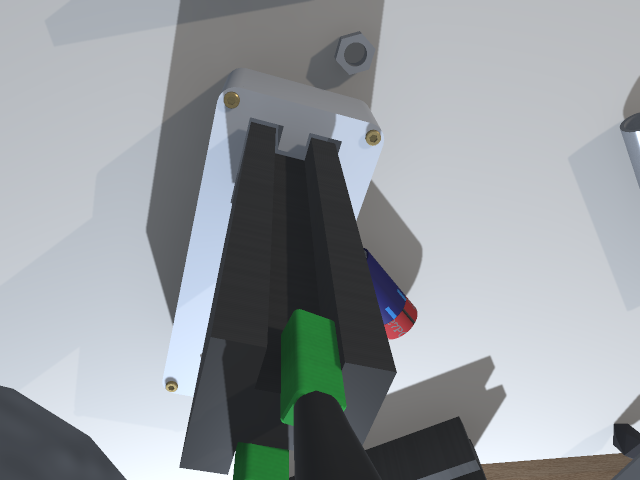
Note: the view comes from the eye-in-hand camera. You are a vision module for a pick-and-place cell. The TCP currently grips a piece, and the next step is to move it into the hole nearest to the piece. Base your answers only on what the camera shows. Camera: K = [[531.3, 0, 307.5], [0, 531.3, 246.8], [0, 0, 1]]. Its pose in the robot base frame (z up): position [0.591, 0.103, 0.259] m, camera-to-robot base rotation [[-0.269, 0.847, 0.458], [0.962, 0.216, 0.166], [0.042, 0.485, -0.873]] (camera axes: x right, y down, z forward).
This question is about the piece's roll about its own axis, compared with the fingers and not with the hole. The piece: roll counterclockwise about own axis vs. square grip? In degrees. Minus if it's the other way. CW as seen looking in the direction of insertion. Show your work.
Across its leading end, its midline runs from (241, 162) to (323, 182)
Square in the fingers, that would run from (243, 156) to (320, 188)
So it's rolled about 9° counterclockwise
=> 9
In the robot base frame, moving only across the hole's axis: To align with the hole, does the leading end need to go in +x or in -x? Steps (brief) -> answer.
Move right ≈ 0.8 mm, along [-0.25, 0.97, 0.00]
Move away from the camera ≈ 1.5 mm, along [0.97, 0.25, 0.00]
x: 0.8 × -0.25 + 1.5 × 0.97 = 1.3 mm
=> +x
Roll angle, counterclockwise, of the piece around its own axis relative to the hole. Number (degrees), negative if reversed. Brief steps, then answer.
Across its leading end, its midline runs from (241, 162) to (323, 182)
Matched to the hole, that would run from (241, 162) to (323, 182)
So it's rolled about 0°
=> 0
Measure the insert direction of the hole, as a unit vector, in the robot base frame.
[0.00, 0.00, -1.00]
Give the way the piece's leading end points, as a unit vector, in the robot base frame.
[0.00, 0.00, -1.00]
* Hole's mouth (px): (284, 172)
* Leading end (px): (282, 172)
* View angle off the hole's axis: 21 degrees
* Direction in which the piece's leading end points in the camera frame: [-0.04, -0.49, 0.87]
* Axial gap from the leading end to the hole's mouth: 3.3 mm
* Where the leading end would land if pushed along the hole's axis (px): (282, 169)
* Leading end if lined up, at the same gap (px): (284, 175)
